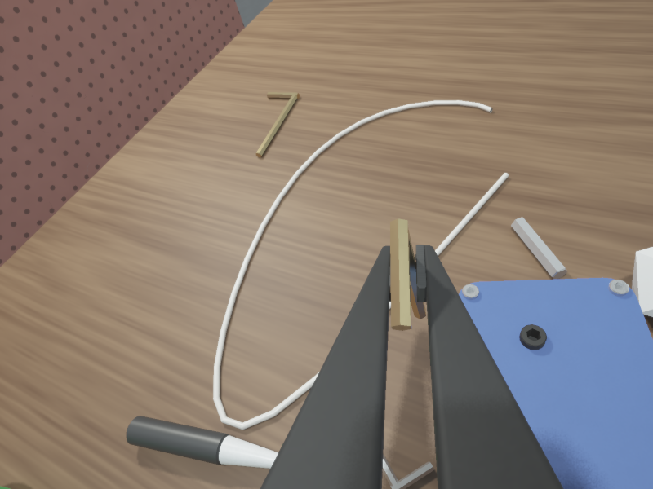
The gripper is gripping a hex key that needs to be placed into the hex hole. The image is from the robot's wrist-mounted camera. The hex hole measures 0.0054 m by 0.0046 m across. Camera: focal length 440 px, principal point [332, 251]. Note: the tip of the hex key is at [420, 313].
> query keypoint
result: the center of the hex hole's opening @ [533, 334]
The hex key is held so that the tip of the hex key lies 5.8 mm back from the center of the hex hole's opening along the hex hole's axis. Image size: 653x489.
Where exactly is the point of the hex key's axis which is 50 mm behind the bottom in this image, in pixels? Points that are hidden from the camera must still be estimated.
[407, 263]
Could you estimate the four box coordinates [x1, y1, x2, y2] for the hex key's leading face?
[414, 307, 426, 319]
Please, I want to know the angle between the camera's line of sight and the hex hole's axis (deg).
28.5 degrees
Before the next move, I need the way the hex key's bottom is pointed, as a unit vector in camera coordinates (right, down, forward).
[0.25, 0.42, 0.87]
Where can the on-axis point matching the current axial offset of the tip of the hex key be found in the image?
[536, 327]
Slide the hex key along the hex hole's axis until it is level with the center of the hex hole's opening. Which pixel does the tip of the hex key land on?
[420, 320]
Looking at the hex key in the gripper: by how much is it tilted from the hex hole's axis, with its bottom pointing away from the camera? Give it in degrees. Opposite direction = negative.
+12.4
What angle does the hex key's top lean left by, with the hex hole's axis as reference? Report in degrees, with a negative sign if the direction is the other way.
-0.4
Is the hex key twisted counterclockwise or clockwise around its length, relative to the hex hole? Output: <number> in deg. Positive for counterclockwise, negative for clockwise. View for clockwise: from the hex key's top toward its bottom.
-0.1
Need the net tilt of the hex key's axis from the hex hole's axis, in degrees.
12.4 degrees
